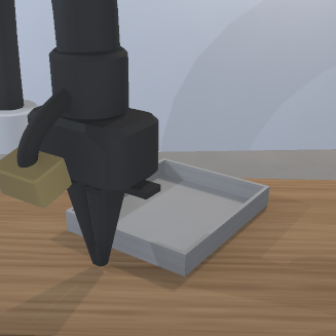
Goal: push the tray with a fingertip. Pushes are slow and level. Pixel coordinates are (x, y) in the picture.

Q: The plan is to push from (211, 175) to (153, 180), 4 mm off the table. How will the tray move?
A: It slides, and turns counterclockwise by about 20° (seen from above).
